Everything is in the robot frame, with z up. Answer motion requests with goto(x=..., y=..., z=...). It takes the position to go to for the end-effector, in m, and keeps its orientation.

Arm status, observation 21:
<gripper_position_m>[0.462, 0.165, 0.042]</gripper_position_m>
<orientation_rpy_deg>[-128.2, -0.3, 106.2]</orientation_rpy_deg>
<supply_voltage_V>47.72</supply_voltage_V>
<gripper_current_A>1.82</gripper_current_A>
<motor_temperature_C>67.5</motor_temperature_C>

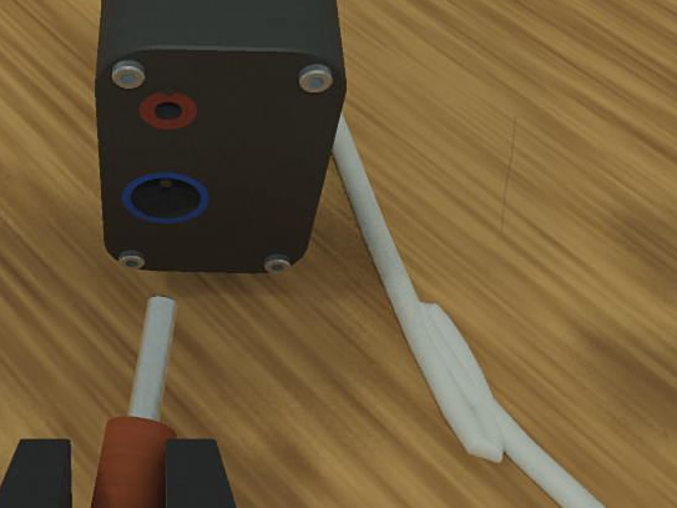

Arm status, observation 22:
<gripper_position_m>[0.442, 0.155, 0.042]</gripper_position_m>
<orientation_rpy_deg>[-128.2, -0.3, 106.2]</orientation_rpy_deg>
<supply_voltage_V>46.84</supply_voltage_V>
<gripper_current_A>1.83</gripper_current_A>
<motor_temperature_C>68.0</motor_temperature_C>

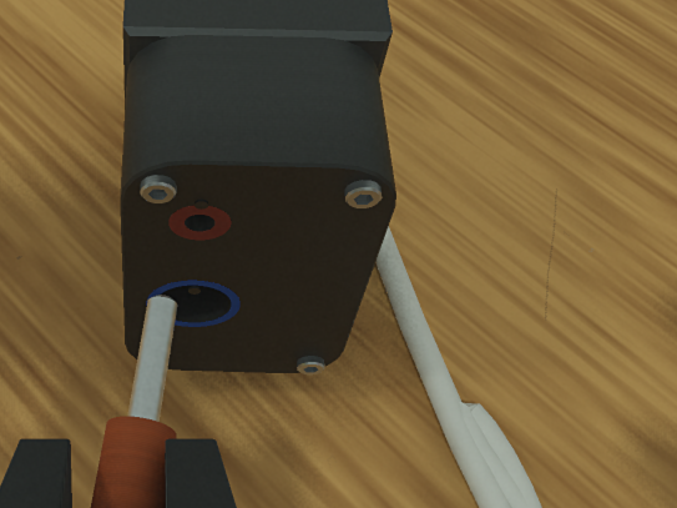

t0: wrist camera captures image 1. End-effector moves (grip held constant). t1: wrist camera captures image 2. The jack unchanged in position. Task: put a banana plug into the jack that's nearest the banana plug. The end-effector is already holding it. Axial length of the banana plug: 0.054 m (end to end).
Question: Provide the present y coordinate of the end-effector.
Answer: 0.155 m
